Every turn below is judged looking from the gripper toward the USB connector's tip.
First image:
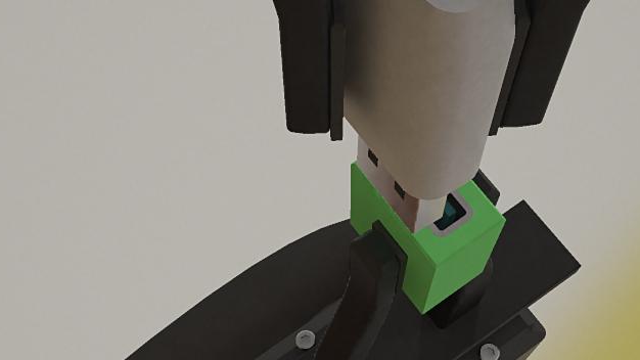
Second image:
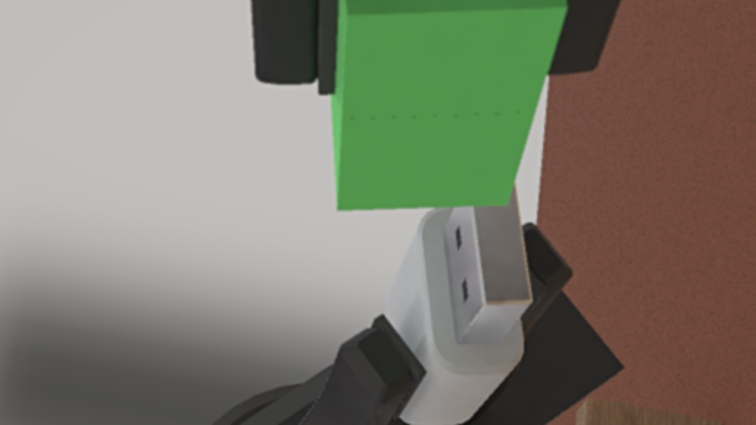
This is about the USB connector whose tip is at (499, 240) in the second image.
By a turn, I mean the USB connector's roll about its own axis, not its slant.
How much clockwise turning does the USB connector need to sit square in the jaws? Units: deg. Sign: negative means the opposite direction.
31
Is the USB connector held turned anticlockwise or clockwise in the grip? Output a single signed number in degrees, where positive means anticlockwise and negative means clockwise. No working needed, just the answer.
31
